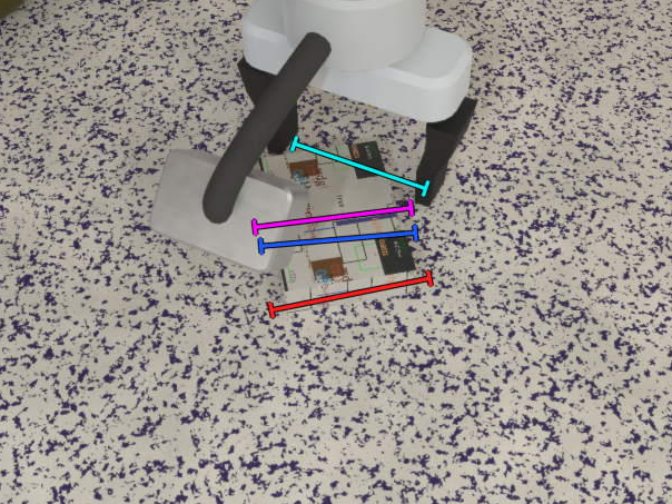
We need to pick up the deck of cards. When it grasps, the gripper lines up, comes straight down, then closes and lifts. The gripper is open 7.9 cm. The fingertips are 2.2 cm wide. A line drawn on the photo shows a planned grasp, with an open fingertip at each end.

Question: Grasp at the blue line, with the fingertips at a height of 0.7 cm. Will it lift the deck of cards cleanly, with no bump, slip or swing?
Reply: Yes
